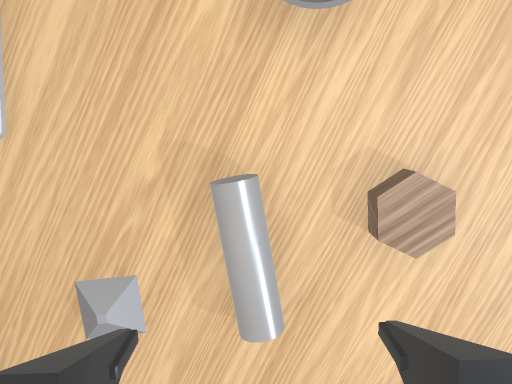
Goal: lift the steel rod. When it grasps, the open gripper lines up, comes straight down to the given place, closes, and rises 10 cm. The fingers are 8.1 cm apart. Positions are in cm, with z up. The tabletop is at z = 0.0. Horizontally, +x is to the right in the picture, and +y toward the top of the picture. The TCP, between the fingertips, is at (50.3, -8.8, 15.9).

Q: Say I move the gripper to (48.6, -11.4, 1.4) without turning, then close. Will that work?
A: Yes
